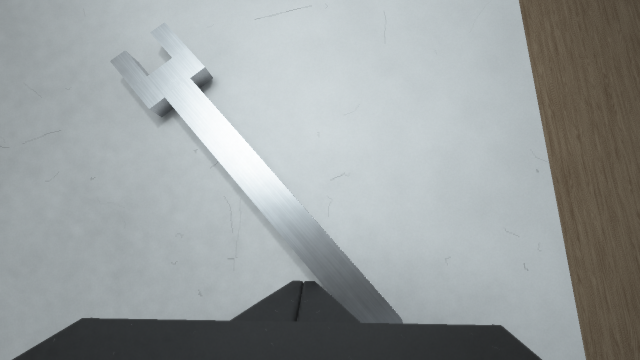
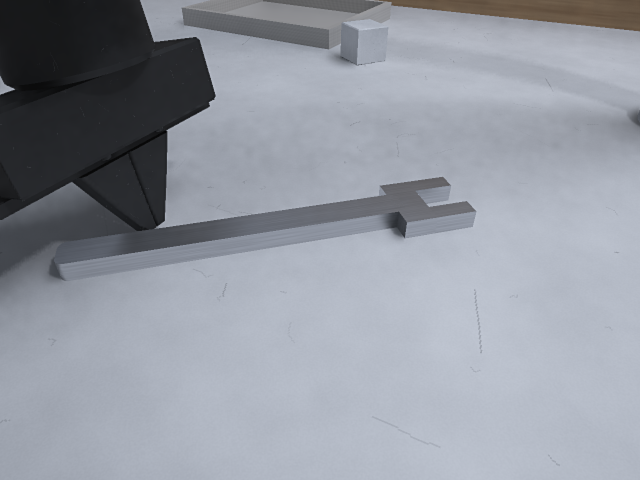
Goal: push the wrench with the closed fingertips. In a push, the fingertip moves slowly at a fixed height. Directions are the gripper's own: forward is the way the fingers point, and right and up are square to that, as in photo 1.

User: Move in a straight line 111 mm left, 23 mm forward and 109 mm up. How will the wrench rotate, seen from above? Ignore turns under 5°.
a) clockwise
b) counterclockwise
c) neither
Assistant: c

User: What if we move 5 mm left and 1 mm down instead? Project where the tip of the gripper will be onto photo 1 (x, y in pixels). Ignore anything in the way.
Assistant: (293, 291)

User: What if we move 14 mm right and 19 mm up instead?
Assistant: (332, 254)

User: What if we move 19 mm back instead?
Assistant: (299, 312)

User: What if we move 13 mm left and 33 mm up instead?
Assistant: (278, 226)
